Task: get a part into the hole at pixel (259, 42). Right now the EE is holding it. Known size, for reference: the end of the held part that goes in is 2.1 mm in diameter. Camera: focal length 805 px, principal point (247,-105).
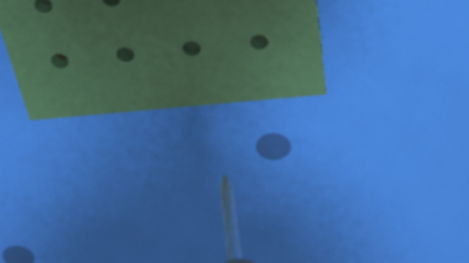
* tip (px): (224,174)
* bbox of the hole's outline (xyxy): [250, 34, 268, 49]
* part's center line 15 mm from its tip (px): (233,250)
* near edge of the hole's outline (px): (259,34)
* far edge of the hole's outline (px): (258,49)
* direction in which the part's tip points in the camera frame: [-0.11, -0.39, 0.91]
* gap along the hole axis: 36.8 mm
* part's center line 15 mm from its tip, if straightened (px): (218,254)
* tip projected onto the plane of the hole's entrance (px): (234,35)

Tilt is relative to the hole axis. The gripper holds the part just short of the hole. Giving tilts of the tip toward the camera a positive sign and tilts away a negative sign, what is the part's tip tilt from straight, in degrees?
-3.4°

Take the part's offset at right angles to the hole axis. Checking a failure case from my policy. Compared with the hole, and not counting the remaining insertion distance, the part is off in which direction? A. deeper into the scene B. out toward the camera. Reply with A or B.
B

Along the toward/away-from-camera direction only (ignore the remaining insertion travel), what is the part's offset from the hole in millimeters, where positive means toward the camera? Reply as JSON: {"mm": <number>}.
{"mm": 1.4}
